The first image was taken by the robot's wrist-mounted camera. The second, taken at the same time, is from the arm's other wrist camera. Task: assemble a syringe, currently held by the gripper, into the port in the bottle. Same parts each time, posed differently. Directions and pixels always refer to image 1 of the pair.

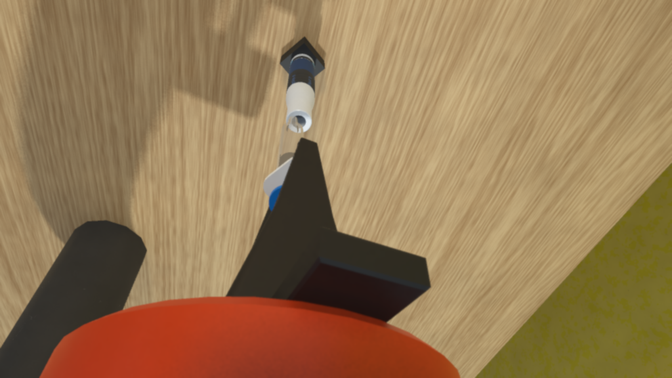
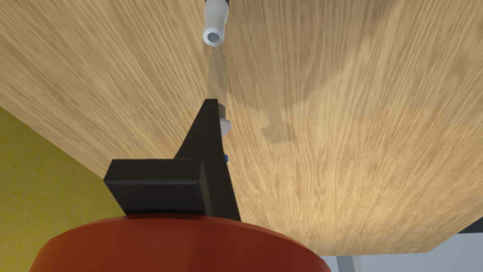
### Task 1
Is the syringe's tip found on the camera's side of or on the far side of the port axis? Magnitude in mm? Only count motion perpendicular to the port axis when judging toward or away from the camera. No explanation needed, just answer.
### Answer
1.6 mm to the camera's side

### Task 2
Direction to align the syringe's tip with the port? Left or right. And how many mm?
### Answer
2.8 mm right

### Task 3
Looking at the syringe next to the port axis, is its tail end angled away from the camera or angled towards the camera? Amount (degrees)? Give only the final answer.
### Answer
7.1° towards

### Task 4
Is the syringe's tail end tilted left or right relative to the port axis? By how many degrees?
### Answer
0.7° right

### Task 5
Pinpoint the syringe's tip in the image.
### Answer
[293, 120]

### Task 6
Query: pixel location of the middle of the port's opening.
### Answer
[298, 121]

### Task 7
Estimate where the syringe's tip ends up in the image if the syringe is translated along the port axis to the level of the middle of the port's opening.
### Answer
[293, 118]

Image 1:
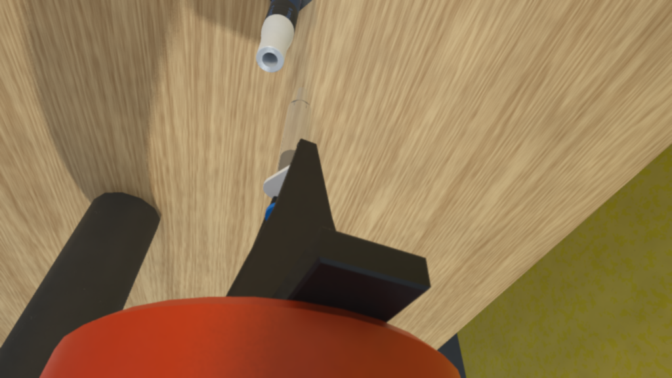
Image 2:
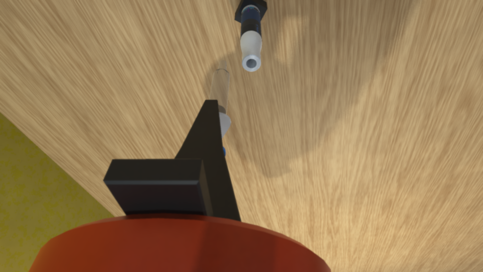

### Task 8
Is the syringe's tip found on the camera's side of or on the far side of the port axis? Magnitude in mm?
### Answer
7.2 mm to the far side

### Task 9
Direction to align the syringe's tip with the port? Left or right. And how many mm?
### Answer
16.7 mm left

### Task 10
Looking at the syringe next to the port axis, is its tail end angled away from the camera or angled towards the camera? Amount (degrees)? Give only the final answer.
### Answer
0.0°

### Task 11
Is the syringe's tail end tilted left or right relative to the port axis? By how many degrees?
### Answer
0.0°

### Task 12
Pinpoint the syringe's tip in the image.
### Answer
[302, 91]

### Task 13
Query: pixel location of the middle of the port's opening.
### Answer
[269, 59]

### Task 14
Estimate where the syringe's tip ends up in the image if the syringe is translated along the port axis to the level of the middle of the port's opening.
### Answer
[303, 83]

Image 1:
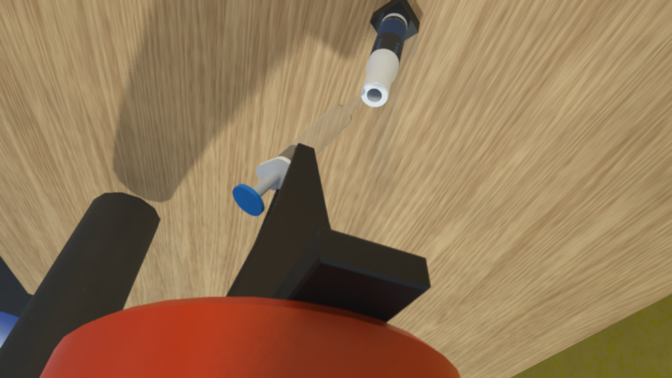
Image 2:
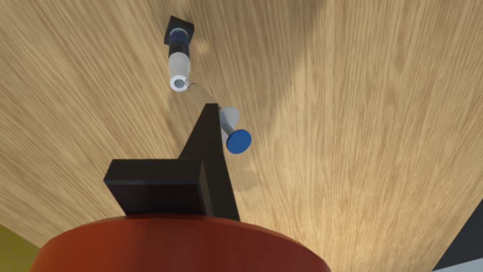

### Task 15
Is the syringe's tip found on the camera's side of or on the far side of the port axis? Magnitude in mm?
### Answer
2.1 mm to the far side

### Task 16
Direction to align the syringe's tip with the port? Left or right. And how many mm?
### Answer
6.3 mm right

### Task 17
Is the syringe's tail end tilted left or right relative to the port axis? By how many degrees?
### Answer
18.1° left

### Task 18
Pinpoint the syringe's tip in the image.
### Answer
[357, 100]

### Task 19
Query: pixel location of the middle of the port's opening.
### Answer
[374, 95]

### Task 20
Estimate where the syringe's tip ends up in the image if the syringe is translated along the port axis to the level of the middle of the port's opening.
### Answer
[359, 95]

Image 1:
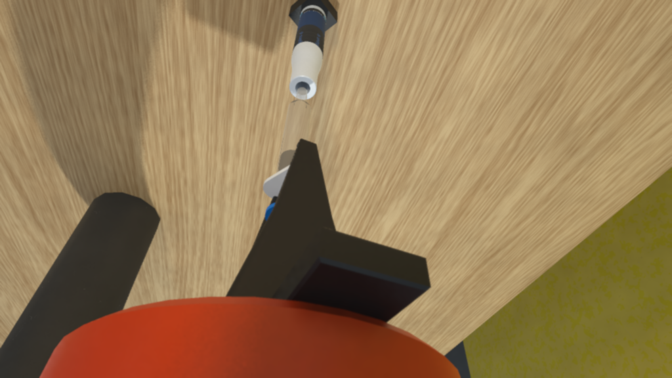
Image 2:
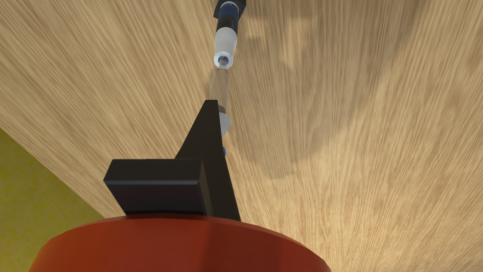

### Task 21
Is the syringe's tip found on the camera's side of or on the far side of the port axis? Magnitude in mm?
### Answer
0.0 mm

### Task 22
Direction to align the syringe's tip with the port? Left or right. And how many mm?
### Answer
0.0 mm

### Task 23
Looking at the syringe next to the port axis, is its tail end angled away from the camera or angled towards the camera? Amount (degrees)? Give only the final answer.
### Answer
0.0°

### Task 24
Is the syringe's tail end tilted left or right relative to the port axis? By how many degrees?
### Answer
0.0°

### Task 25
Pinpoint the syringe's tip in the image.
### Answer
[302, 91]

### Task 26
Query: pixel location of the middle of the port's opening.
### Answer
[302, 88]

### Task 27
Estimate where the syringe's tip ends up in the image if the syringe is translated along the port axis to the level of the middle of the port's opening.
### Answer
[302, 88]

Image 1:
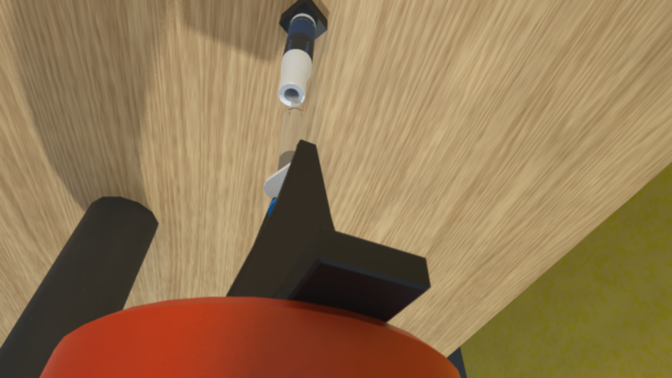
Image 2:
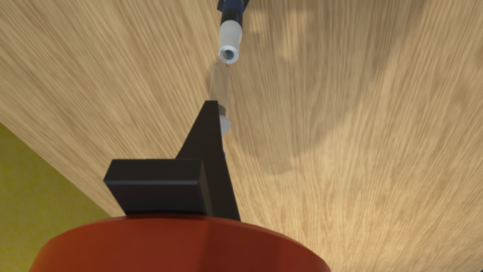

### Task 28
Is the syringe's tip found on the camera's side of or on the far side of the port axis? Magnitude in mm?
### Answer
2.2 mm to the far side

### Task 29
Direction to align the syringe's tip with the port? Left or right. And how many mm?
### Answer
2.6 mm left

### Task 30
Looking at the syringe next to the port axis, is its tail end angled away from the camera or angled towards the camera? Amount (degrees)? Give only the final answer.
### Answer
5.3° towards

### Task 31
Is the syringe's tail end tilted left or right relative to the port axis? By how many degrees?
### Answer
1.7° right

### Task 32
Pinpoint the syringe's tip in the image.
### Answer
[296, 102]

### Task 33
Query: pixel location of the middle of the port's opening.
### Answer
[291, 95]

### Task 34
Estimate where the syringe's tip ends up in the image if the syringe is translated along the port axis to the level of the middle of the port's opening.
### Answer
[296, 100]

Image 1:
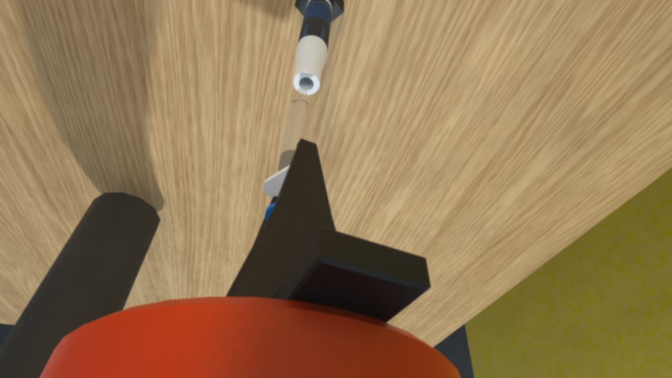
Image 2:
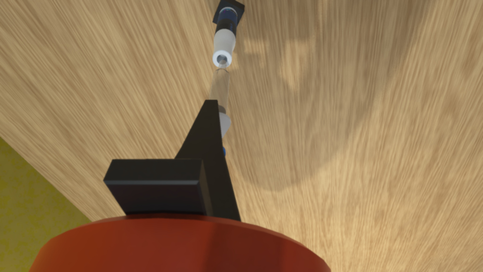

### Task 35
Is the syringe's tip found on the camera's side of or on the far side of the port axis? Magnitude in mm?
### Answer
0.4 mm to the far side

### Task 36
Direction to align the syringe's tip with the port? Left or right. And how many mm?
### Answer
1.2 mm right

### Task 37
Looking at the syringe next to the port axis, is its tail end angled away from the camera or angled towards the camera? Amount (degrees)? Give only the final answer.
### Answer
3.3° towards

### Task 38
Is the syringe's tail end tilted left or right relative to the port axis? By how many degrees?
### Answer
1.0° right

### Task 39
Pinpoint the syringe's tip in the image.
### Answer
[302, 91]

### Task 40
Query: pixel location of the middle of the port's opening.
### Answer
[306, 83]

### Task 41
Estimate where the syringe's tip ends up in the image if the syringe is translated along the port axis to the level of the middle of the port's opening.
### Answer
[303, 84]
